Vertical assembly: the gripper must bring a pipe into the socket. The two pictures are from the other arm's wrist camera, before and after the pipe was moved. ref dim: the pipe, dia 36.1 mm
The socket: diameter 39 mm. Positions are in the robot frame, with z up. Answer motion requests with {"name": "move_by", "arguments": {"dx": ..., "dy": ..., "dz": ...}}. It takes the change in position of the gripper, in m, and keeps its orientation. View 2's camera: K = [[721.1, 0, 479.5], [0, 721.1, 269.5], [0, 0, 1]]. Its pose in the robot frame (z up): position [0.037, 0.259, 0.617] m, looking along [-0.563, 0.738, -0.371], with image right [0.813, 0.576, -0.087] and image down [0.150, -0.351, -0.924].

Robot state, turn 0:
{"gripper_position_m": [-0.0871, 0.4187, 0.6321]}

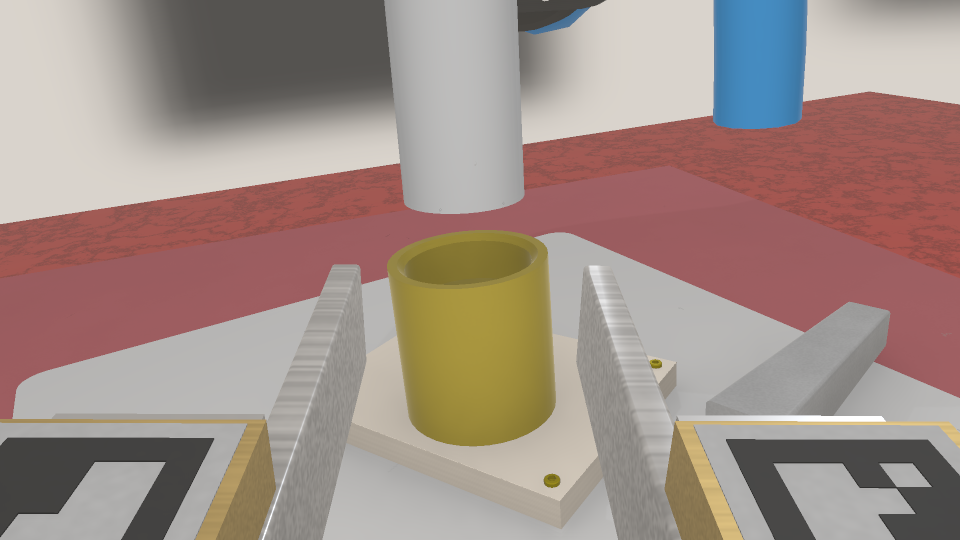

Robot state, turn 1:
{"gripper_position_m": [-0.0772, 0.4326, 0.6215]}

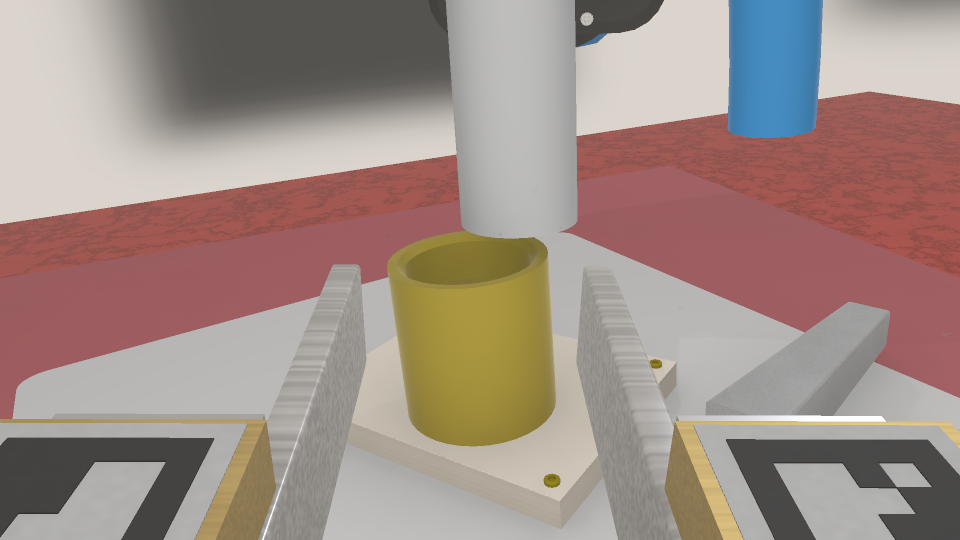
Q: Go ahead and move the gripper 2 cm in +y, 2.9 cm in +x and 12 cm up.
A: {"name": "move_by", "arguments": {"dx": 0.0290, "dy": 0.0200, "dz": 0.1200}}
